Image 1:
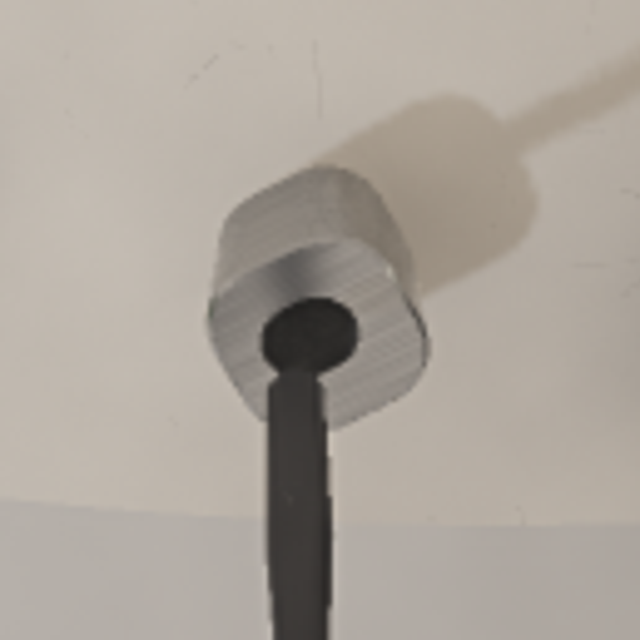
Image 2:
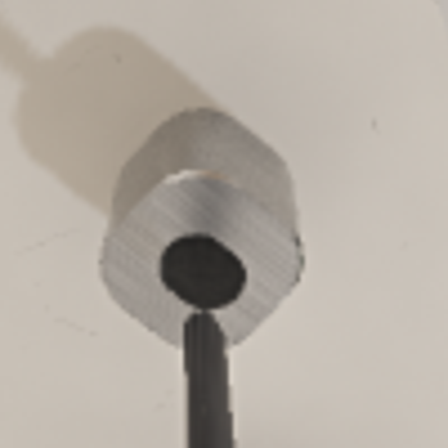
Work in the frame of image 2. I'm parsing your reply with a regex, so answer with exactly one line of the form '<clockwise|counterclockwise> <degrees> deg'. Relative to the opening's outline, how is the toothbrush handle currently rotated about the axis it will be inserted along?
clockwise 23 deg
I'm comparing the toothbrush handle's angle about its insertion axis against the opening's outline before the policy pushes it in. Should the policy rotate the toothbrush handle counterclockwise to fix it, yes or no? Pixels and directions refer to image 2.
Yes.
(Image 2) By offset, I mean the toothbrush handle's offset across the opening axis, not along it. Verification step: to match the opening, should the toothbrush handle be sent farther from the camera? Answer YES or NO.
NO
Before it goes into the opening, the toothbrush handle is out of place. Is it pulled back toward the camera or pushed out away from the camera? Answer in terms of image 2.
Pushed out
